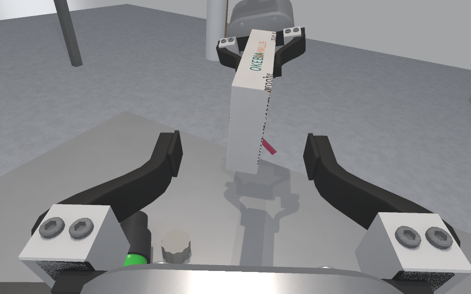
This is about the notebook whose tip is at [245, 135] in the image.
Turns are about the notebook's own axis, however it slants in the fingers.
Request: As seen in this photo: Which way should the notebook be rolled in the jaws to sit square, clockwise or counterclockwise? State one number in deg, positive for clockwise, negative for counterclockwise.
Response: -15
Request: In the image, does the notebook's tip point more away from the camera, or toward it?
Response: Toward
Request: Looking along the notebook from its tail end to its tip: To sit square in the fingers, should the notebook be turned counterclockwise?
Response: No
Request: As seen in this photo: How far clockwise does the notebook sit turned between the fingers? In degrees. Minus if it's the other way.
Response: 15
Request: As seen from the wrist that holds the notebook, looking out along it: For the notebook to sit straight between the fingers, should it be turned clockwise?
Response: Yes
